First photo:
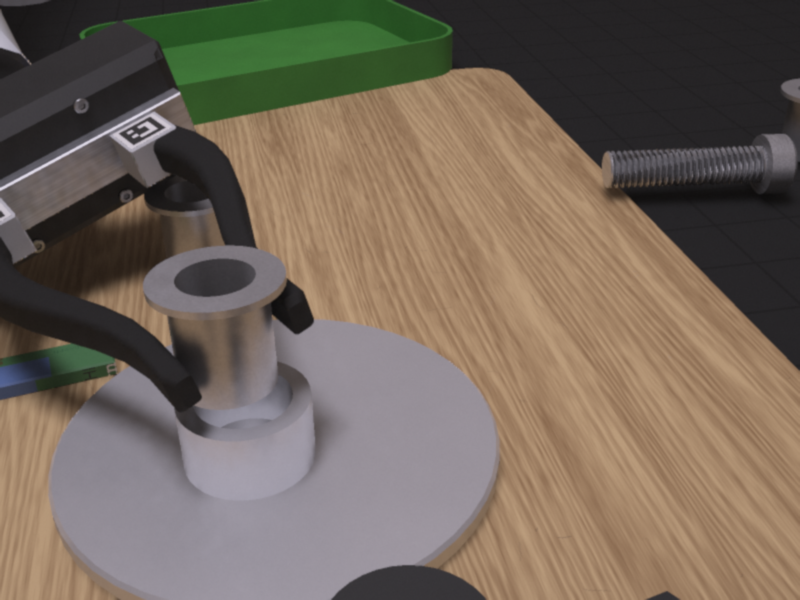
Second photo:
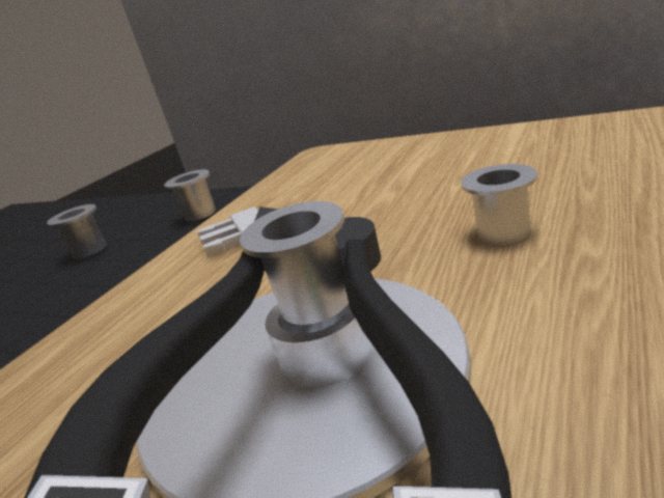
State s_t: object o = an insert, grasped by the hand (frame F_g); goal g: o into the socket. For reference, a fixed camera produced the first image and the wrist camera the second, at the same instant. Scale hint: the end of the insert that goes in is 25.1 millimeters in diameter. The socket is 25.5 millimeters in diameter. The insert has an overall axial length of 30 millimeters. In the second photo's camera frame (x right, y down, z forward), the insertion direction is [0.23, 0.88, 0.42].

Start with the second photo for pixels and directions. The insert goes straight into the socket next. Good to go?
No. Move the insert 1.8 mm left and 2.7 mm away from the camera. Then push it straight in.
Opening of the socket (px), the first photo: (243, 397)
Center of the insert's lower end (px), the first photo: (228, 380)
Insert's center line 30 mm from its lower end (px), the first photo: (215, 277)
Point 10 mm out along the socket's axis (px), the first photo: (239, 365)
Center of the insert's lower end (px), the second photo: (315, 301)
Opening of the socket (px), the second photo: (312, 311)
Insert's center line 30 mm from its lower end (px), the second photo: (291, 225)
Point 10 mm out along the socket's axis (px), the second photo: (305, 287)
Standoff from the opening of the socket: 5.1 mm
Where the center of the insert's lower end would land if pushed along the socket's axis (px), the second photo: (319, 313)
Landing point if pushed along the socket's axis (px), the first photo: (231, 396)
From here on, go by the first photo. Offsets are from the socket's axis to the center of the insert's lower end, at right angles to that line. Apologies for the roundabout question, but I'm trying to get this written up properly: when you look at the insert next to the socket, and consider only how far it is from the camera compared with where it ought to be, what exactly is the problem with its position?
It's too far from the camera
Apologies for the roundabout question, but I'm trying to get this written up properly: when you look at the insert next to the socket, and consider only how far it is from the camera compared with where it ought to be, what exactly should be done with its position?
Move it closer to the camera
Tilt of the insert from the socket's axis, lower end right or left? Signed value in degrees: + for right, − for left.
0.1
